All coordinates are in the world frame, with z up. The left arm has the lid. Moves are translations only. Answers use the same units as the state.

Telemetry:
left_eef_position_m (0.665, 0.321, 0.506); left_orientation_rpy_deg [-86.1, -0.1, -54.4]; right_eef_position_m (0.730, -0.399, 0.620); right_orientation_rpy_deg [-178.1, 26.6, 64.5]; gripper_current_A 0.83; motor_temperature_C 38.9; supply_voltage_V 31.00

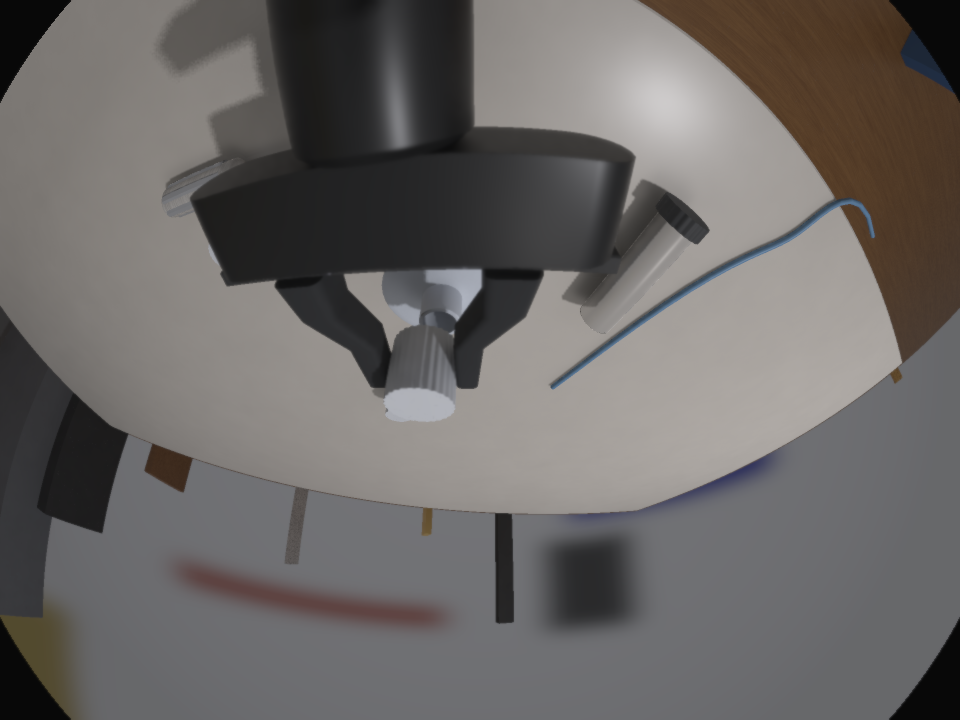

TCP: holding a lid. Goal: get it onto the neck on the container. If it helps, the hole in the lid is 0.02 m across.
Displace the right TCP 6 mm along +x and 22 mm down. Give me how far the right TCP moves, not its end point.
(0.006, 0.000, -0.022)
